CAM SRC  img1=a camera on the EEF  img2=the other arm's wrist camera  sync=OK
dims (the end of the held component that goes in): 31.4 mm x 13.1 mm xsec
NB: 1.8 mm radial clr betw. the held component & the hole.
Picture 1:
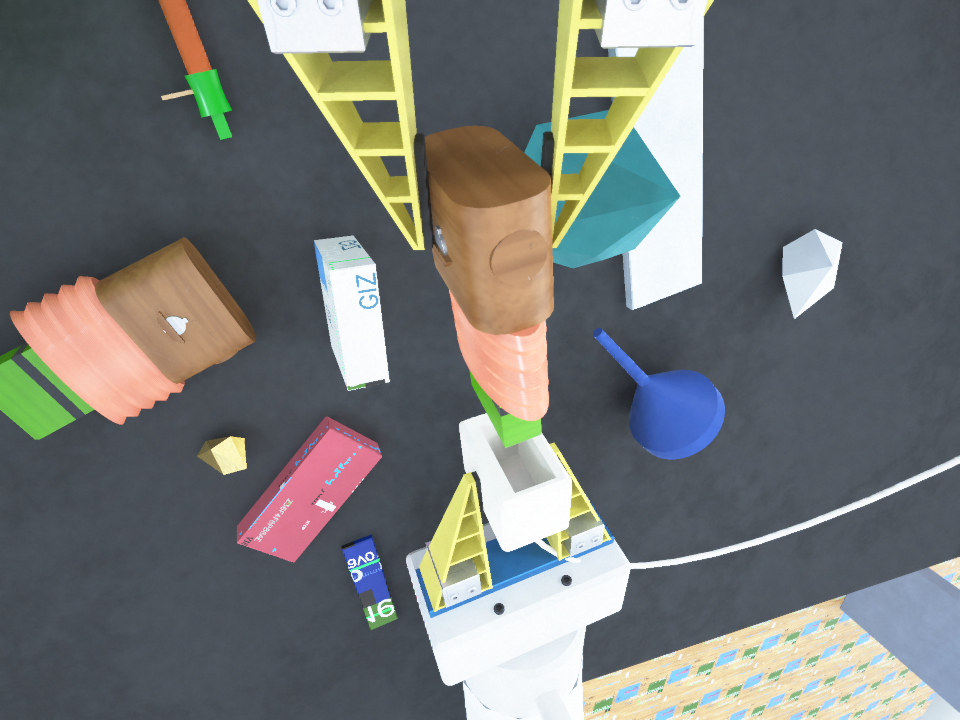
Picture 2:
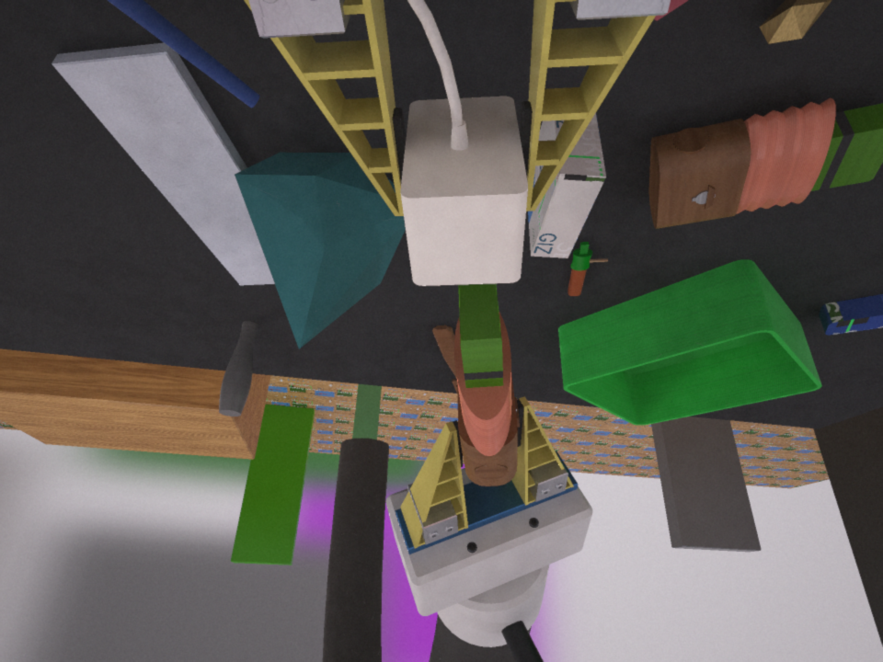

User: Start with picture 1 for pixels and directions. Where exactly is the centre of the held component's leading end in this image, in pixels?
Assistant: (505, 411)

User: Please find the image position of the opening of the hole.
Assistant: (516, 450)

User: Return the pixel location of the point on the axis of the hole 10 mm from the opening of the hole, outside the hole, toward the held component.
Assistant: (515, 433)

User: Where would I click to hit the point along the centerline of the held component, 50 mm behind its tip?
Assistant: (491, 294)

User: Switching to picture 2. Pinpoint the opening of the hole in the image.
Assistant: (462, 238)

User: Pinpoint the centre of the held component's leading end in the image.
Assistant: (478, 304)

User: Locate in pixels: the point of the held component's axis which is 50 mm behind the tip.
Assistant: (485, 389)

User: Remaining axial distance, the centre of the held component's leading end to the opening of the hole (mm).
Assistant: 26.3 mm

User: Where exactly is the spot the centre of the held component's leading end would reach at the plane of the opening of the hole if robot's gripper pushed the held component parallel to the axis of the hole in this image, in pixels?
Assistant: (478, 243)

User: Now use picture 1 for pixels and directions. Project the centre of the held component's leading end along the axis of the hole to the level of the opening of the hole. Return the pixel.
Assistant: (507, 459)

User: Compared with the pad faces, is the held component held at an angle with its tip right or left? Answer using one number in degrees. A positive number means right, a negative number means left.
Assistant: 5

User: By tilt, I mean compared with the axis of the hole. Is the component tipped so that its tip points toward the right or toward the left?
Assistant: Its tip points toward the right.

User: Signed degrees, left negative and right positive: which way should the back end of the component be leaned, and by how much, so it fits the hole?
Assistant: +3°

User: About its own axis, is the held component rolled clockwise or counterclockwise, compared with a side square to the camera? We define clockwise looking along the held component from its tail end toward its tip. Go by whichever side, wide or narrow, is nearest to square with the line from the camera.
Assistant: Counterclockwise

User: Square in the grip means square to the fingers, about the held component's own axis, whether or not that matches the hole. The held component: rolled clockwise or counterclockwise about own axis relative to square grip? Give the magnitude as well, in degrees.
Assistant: Counterclockwise, 21 deg

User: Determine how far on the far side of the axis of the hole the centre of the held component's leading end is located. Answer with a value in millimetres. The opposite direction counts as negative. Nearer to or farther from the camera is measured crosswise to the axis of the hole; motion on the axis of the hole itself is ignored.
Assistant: -3.9

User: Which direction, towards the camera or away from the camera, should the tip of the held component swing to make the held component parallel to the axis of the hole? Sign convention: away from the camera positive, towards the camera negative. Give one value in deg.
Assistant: -1
